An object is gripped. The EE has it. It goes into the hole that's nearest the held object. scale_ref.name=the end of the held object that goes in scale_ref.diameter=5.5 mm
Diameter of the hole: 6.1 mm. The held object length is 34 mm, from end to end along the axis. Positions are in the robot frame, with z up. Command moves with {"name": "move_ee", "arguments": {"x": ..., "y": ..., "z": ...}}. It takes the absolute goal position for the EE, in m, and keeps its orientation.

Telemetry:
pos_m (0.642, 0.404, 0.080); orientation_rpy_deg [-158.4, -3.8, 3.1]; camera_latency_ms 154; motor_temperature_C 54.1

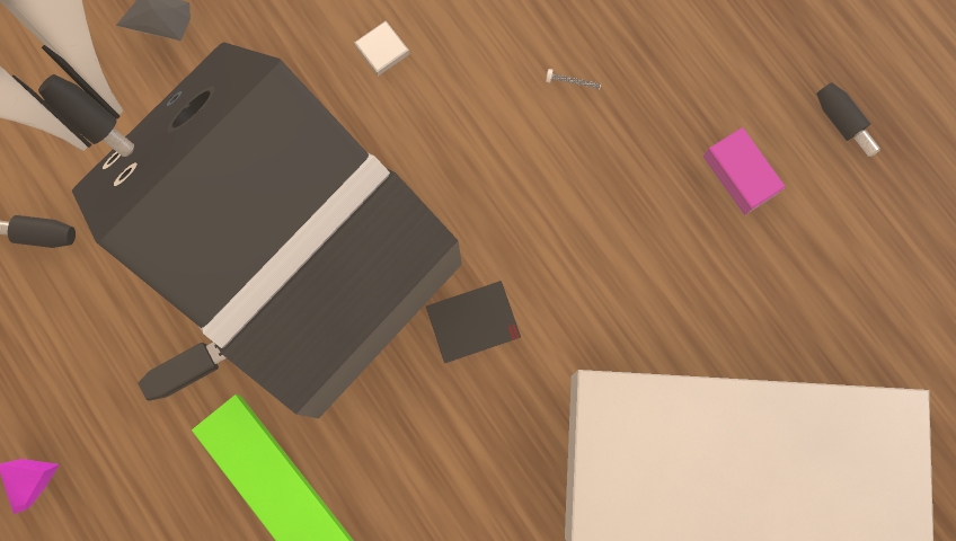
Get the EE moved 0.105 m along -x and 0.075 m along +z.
{"name": "move_ee", "arguments": {"x": 0.537, "y": 0.404, "z": 0.155}}
